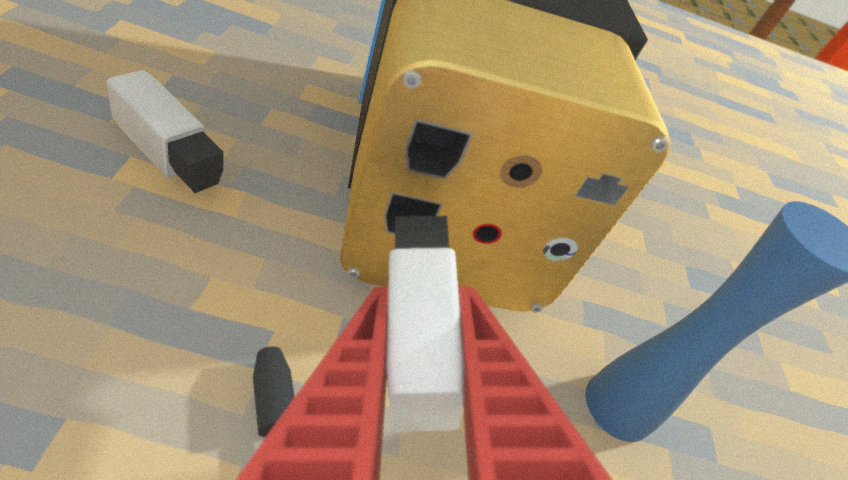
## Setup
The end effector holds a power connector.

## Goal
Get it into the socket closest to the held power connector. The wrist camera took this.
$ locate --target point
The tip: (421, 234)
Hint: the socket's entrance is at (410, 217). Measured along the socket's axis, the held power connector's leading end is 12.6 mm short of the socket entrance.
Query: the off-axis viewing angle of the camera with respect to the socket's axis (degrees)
45°

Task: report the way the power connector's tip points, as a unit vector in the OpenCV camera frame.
[-0.02, -0.75, 0.66]

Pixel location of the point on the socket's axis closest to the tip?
(408, 250)

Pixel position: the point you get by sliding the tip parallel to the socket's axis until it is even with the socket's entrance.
(422, 201)

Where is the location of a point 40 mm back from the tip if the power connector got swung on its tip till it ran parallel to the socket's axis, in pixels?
(417, 371)

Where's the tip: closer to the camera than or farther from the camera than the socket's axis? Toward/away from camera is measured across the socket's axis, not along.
Closer

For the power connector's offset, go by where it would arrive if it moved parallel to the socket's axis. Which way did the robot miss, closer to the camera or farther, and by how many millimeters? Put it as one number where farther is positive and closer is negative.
-7 mm

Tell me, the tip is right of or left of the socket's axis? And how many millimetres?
Right, 3 mm

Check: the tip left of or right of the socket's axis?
Right

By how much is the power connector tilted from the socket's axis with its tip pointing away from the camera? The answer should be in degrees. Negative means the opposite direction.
-1

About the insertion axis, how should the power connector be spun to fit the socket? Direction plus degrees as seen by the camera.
CW 16°

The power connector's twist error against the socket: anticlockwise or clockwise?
The twist error is anticlockwise.

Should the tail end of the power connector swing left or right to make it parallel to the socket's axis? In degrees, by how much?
Left, 2°
